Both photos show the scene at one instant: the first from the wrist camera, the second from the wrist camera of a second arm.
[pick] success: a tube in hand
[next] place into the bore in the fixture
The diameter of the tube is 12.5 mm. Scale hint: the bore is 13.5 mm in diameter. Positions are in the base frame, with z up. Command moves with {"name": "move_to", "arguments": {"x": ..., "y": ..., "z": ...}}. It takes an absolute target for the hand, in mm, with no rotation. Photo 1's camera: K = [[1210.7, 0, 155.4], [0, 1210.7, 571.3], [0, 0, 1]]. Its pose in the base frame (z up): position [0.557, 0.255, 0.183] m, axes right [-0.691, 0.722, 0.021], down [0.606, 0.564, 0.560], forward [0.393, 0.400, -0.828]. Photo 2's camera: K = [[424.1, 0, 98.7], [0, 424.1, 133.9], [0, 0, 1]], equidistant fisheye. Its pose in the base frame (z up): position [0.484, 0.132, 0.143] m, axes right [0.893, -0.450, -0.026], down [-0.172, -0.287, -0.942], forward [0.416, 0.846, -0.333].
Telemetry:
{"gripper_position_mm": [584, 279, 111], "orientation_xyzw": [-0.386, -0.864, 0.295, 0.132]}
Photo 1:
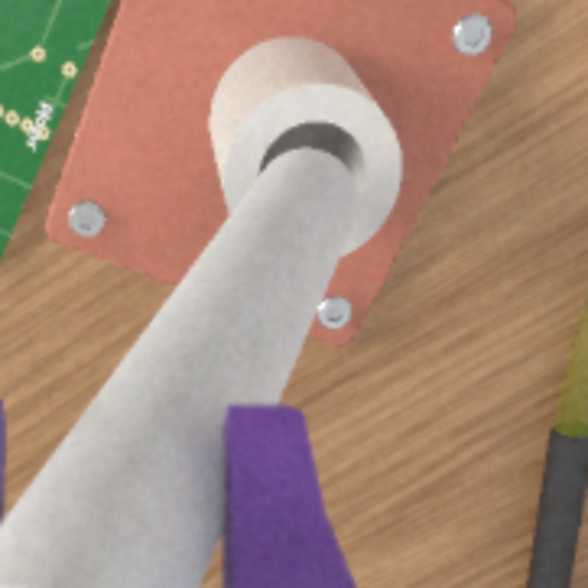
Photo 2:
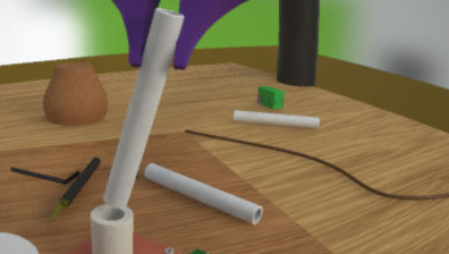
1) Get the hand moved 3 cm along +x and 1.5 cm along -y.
{"name": "move_to", "arguments": {"x": 614, "y": 264, "z": 111}}
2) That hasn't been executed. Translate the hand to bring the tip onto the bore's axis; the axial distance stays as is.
{"name": "move_to", "arguments": {"x": 582, "y": 280, "z": 111}}
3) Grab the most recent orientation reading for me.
[-0.386, -0.864, 0.295, 0.132]
